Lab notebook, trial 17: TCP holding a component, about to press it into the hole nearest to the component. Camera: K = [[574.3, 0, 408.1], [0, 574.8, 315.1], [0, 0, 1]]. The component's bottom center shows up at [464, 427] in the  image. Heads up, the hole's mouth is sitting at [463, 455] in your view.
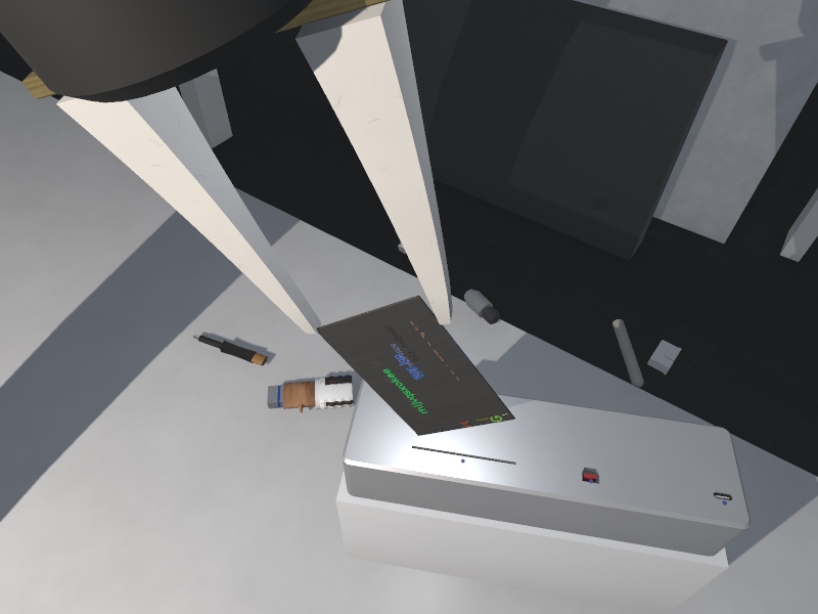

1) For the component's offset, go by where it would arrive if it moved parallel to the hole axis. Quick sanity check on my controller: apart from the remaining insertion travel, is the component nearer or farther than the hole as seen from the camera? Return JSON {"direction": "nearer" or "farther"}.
{"direction": "farther"}

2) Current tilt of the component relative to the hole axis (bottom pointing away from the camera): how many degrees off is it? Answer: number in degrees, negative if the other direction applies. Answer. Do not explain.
-1

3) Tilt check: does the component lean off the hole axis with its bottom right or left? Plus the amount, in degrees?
right, 34°

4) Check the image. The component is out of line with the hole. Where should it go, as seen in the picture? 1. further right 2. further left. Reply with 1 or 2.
1

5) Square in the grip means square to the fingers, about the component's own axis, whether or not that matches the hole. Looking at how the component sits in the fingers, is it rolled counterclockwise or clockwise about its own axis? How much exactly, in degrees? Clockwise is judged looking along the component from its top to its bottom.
clockwise, 1°
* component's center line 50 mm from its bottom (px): [410, 366]
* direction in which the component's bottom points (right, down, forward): [0.53, 0.65, 0.54]
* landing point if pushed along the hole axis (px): [460, 451]
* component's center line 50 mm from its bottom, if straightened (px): [475, 367]
